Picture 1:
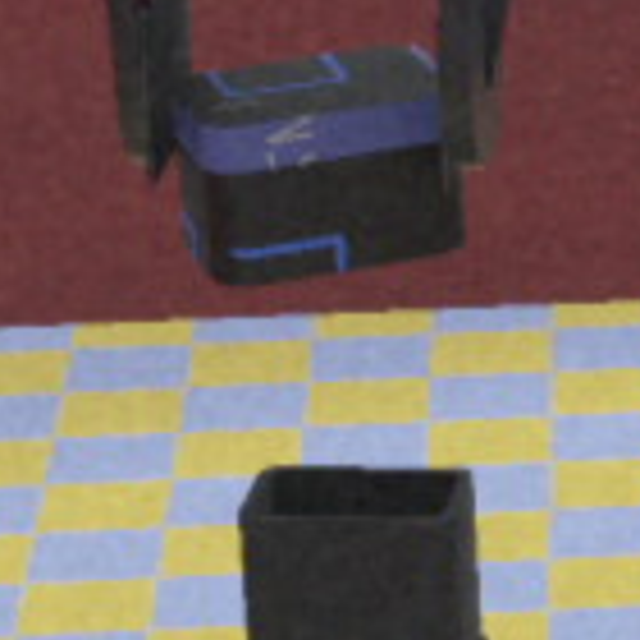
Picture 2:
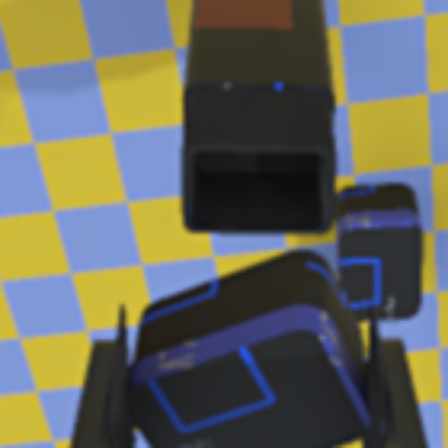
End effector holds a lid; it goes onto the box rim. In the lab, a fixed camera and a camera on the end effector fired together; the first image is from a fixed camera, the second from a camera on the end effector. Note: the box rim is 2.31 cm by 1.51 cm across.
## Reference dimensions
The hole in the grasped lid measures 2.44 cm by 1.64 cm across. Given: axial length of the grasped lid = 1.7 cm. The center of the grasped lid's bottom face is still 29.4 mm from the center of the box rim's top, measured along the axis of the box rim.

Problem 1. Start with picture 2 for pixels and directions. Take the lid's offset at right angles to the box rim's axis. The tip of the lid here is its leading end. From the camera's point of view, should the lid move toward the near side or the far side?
Toward the near side.
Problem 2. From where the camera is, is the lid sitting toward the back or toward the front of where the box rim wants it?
back
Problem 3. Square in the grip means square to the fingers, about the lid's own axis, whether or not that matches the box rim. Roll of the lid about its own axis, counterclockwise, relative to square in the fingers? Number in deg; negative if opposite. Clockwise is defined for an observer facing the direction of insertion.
25
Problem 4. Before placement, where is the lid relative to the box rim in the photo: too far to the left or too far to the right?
It's too far to the left.
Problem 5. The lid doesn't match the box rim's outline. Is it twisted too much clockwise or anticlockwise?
anticlockwise
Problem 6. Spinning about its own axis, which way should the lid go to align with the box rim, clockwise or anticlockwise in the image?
It should go clockwise.
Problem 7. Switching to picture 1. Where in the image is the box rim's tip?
(356, 493)
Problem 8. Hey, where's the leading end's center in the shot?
(325, 244)
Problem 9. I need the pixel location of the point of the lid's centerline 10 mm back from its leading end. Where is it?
(317, 152)
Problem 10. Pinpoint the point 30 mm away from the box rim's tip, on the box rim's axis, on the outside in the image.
(340, 226)
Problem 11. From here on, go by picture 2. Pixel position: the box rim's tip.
(258, 191)
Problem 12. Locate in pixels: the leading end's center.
(251, 329)
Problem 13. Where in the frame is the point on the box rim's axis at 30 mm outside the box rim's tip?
(258, 309)
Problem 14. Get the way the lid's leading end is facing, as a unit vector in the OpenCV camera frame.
[0.03, -0.64, 0.77]
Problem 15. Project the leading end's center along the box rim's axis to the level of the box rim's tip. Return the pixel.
(252, 213)
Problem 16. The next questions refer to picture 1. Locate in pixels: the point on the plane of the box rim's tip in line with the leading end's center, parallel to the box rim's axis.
(341, 506)
